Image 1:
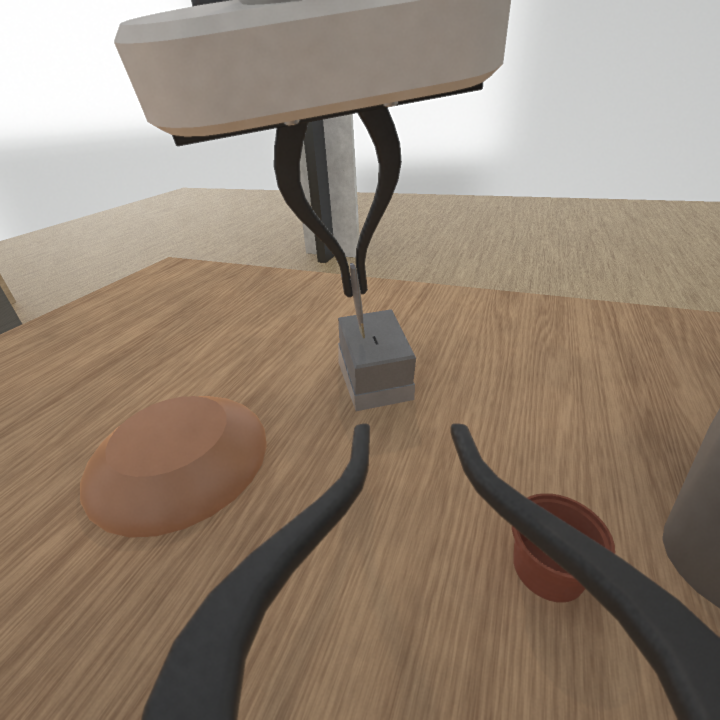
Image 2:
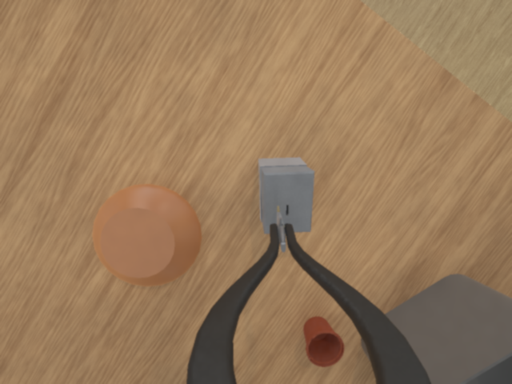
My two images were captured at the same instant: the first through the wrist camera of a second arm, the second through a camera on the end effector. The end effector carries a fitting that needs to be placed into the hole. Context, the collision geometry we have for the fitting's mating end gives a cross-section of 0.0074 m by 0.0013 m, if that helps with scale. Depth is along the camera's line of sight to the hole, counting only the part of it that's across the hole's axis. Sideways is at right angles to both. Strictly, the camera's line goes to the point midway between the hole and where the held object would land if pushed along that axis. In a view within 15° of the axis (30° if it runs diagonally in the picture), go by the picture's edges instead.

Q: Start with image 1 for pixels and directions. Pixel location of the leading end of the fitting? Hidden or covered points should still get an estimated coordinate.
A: (362, 334)
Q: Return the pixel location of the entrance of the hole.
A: (375, 340)
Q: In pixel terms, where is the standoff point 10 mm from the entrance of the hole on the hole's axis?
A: (375, 326)
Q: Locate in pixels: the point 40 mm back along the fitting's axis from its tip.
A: (353, 274)
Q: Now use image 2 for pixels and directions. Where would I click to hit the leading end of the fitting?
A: (278, 210)
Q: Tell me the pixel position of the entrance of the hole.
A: (287, 210)
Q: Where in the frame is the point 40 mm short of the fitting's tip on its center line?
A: (282, 241)
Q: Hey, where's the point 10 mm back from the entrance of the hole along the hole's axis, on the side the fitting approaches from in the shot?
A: (290, 216)
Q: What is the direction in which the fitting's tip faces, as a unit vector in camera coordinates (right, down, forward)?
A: [0.05, -0.29, 0.96]
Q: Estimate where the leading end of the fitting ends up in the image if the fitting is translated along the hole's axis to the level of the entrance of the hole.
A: (277, 208)
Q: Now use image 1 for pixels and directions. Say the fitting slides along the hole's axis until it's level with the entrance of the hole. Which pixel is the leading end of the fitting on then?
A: (362, 340)
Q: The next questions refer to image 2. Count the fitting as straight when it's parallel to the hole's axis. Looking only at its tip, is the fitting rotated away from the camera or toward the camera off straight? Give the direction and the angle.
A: Away from the camera, 3°
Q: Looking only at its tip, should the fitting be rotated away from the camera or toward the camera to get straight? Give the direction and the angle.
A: Toward the camera, 3°
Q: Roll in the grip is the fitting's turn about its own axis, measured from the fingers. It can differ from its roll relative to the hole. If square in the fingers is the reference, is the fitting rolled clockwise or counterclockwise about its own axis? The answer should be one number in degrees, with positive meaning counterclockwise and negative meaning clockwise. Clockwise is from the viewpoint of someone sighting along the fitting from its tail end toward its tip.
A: 2
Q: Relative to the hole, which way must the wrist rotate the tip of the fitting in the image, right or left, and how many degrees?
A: Left, 5 degrees
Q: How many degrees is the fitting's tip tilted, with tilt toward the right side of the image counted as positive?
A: 5°
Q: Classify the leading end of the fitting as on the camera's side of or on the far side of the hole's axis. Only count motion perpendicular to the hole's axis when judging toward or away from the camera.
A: camera's side
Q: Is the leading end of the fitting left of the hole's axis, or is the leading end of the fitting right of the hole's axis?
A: left
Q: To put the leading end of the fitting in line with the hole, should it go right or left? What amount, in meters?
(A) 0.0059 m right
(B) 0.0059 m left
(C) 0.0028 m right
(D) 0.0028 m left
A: A
